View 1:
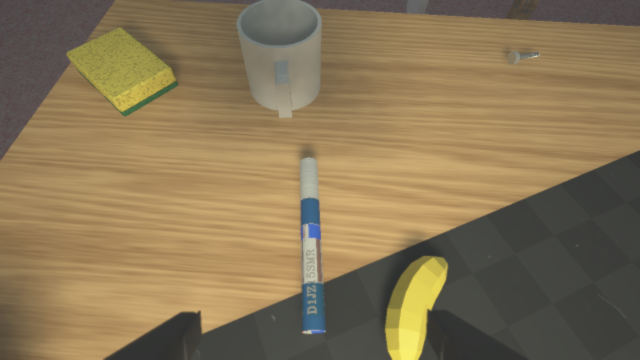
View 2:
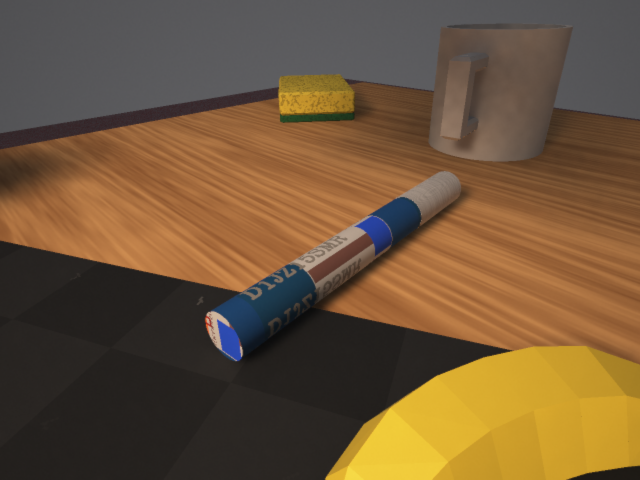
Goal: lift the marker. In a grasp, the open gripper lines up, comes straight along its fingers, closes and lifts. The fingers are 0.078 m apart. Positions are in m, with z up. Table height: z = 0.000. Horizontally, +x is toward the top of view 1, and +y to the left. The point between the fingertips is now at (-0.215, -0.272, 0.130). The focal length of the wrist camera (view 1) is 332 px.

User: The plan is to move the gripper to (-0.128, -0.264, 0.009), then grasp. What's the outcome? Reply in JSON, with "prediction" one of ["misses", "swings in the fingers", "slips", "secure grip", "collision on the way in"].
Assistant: {"prediction": "secure grip"}
